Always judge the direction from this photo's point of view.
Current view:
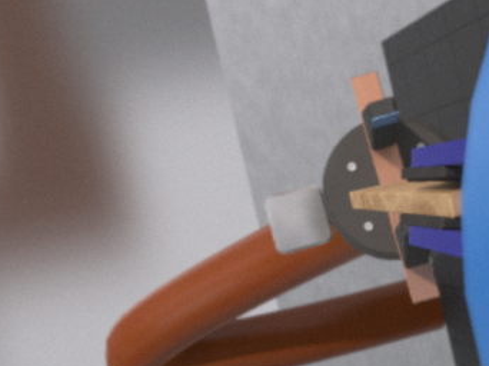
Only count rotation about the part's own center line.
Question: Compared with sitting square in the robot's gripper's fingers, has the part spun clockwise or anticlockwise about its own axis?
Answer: anticlockwise
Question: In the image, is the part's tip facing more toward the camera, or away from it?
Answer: away
